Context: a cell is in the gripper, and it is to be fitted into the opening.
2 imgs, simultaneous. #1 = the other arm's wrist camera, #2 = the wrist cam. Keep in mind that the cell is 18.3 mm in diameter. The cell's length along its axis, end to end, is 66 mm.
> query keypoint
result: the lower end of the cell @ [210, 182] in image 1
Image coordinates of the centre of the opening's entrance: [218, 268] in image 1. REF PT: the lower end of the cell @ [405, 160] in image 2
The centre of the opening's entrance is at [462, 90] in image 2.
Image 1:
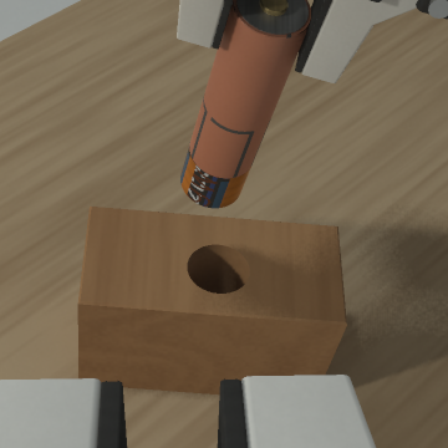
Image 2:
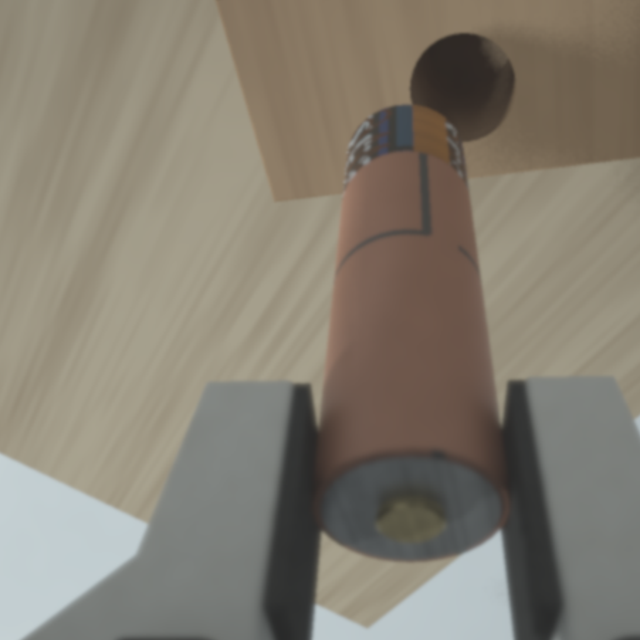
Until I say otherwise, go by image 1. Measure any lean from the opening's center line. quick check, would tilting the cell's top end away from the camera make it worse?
no
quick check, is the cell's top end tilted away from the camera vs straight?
no
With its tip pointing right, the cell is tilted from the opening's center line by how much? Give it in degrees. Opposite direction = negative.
-6
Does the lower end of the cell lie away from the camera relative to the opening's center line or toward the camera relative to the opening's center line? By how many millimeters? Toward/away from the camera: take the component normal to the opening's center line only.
Away, 0.3 mm
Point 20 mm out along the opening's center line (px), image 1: [226, 227]
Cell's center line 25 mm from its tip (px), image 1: [231, 125]
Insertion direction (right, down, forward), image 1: [-0.06, 0.53, 0.84]
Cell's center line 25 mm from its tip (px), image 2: [406, 255]
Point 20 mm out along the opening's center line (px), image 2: [457, 125]
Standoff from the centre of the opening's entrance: 36.8 mm
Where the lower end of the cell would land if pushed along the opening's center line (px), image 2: [425, 88]
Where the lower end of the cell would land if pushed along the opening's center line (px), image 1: [197, 264]
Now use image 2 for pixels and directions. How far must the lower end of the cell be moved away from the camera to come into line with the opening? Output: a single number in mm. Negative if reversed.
-1.3
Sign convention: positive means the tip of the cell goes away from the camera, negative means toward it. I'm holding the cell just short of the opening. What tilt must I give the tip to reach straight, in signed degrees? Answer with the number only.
6
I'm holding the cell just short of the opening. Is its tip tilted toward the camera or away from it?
Toward the camera.
